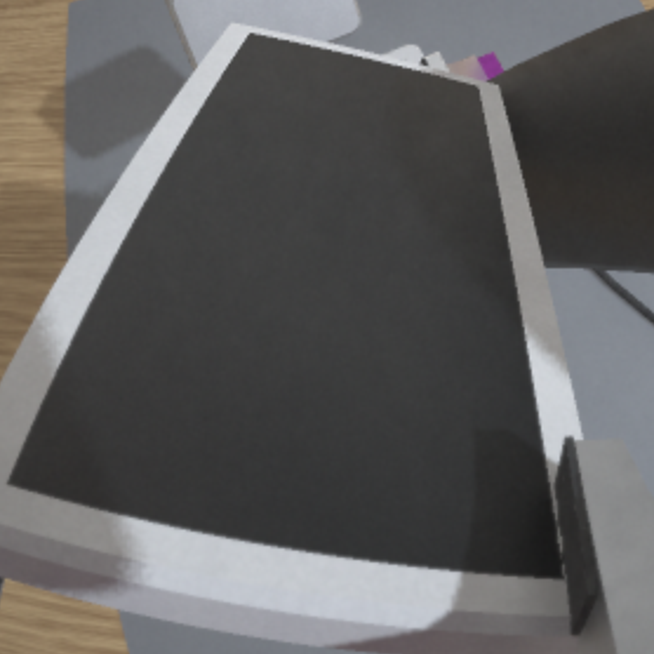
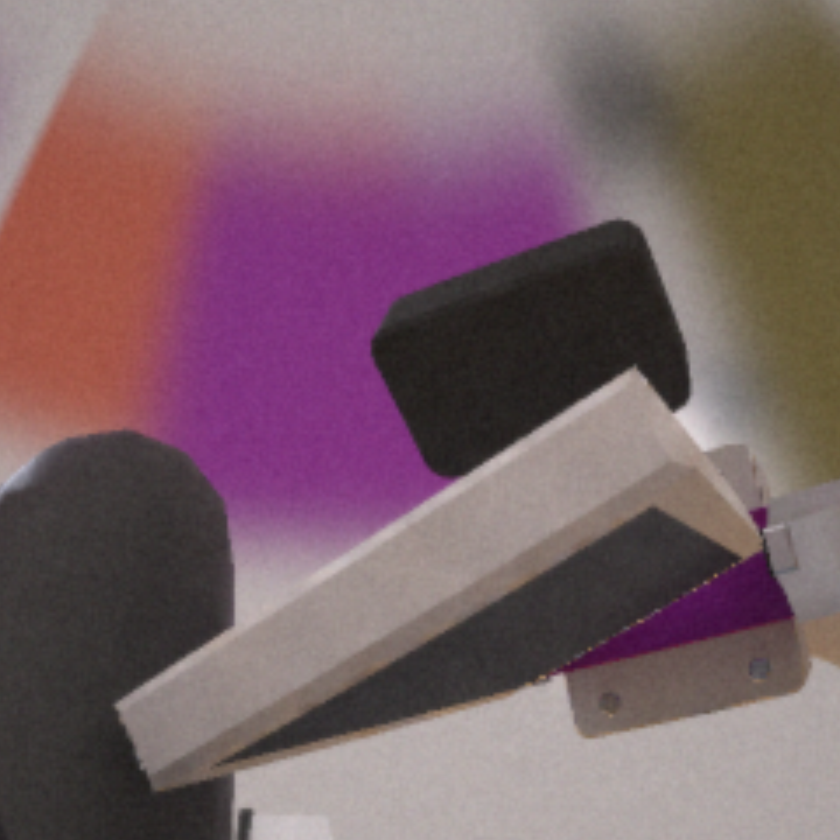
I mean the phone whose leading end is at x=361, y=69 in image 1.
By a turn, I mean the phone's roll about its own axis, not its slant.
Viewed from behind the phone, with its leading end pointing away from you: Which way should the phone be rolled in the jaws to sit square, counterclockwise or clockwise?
counterclockwise

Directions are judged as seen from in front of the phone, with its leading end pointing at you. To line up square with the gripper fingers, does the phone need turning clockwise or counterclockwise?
clockwise

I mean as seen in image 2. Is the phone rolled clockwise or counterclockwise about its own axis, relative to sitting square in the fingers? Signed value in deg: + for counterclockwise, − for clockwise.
16.1
